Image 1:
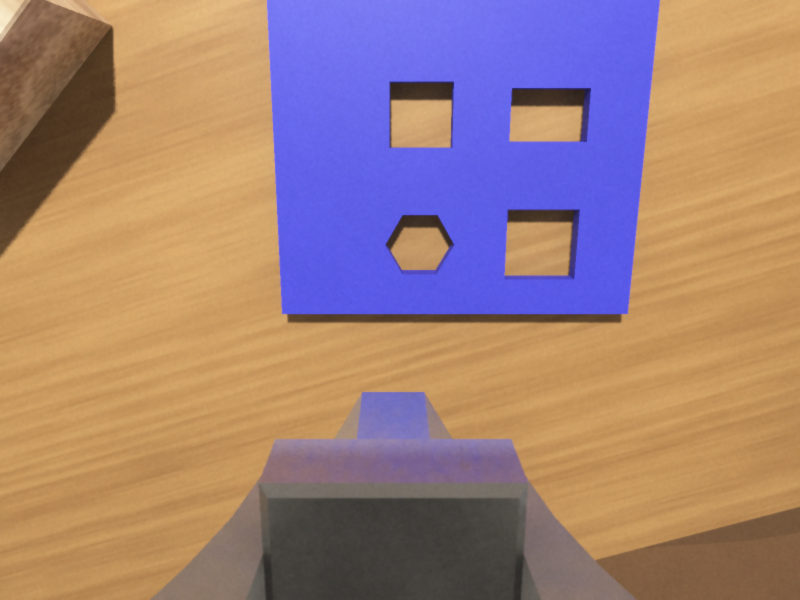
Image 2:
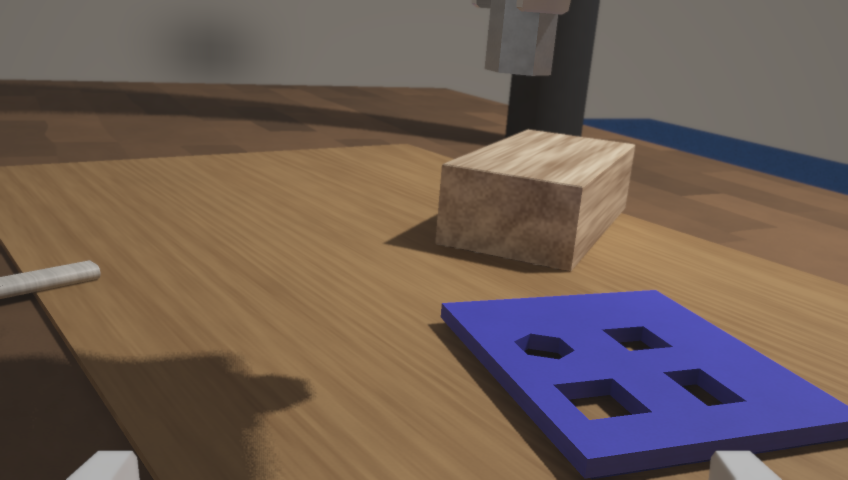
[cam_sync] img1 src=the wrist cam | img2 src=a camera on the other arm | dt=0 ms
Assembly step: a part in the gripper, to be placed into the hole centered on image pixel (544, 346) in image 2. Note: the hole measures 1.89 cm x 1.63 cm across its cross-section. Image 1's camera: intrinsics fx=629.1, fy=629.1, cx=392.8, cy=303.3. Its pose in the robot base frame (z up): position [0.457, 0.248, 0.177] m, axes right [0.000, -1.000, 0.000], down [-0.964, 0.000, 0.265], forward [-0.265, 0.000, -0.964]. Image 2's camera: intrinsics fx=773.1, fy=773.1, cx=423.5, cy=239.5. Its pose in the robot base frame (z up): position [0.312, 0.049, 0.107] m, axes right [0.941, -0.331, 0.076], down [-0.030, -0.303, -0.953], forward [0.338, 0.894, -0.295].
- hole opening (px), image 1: (419,244)
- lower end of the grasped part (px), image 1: (393,440)
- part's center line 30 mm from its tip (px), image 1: (393,573)
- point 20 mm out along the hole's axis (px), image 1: (423,259)
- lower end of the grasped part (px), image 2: (517,72)
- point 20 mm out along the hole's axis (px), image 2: (552,285)
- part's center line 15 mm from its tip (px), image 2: (523,16)
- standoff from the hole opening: 82.1 mm
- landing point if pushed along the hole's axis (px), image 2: (488,340)
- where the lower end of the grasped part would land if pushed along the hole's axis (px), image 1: (393,301)
